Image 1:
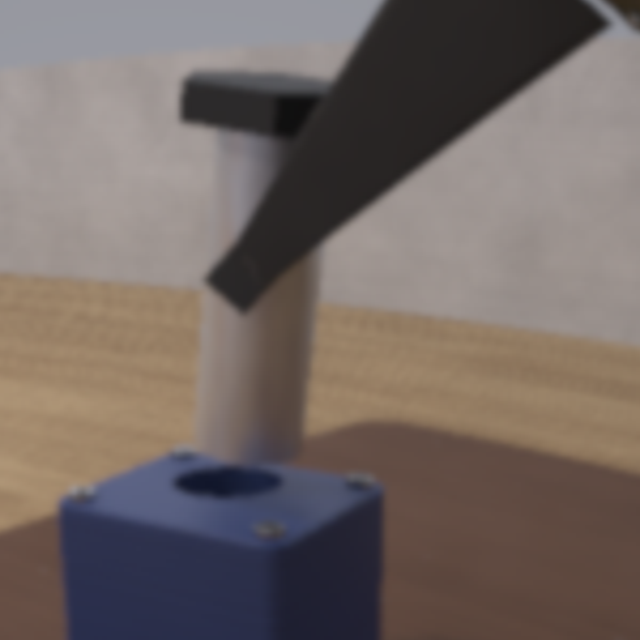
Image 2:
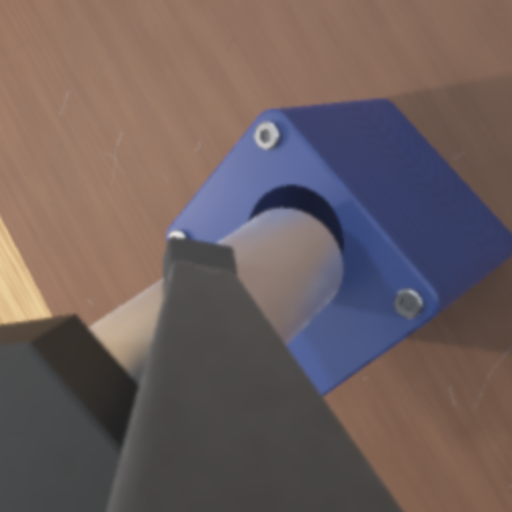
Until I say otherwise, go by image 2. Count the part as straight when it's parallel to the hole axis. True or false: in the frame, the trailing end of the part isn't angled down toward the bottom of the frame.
False

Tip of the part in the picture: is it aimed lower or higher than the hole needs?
higher

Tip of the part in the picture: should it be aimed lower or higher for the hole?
lower

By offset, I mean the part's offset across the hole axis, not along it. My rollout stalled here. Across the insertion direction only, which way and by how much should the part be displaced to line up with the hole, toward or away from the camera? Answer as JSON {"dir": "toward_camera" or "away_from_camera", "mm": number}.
{"dir": "away_from_camera", "mm": 3}

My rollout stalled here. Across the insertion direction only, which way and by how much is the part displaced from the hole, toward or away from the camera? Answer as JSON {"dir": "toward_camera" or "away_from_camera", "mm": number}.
{"dir": "toward_camera", "mm": 3}

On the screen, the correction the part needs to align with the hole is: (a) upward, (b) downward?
(a) upward

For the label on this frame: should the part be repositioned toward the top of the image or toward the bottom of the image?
Top
